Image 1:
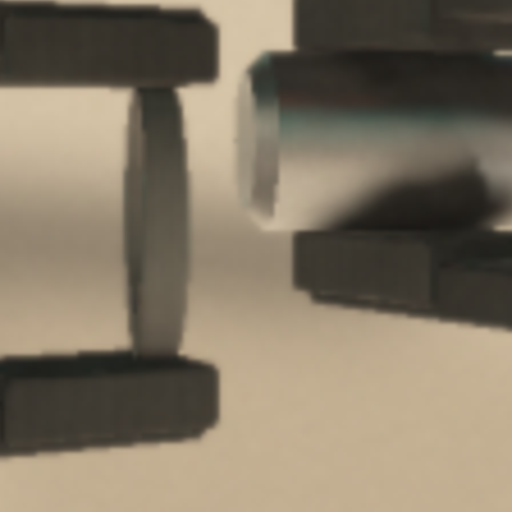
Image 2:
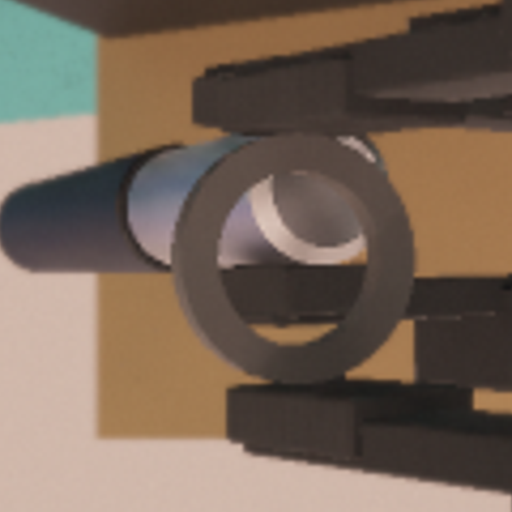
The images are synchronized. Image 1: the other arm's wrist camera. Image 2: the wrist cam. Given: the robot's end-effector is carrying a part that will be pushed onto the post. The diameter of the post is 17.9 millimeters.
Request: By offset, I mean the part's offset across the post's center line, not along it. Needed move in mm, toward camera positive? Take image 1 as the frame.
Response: 7.5 mm
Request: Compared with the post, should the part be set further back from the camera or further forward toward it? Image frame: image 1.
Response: Further forward
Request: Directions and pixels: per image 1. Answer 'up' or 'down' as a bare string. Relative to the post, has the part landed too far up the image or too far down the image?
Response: down
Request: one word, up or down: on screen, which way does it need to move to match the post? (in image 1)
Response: up
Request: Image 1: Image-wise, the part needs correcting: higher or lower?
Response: Higher
